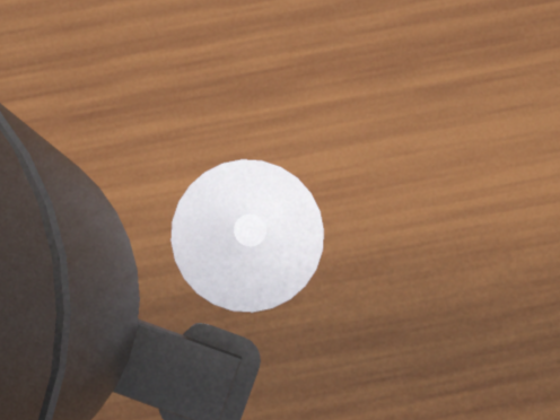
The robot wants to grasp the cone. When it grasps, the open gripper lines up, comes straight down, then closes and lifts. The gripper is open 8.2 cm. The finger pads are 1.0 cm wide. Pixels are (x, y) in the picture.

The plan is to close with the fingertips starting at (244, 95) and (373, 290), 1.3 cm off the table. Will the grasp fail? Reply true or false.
true
